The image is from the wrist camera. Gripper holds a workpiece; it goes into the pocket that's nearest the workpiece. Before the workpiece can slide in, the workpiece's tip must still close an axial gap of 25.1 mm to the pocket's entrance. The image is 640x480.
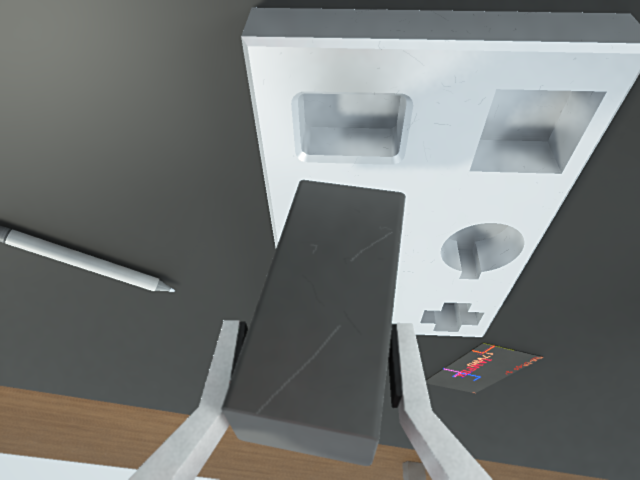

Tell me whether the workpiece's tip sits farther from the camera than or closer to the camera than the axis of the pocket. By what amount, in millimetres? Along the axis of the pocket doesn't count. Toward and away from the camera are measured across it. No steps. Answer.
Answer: 14 mm farther
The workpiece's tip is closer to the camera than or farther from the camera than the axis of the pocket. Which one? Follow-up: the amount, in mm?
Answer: 14 mm farther
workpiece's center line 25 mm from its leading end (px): (337,270)
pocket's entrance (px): (350,130)
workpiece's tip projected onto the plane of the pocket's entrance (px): (351,161)
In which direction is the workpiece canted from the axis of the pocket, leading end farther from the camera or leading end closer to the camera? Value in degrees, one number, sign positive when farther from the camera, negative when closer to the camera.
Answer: 1
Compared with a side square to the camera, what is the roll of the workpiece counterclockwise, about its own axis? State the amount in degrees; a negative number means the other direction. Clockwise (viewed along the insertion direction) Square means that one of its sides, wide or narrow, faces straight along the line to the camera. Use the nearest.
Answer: 7
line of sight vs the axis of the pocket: 37°
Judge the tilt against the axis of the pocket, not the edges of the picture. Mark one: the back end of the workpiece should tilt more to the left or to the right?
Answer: right
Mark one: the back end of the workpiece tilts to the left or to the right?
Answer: left
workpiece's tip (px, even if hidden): (350,211)
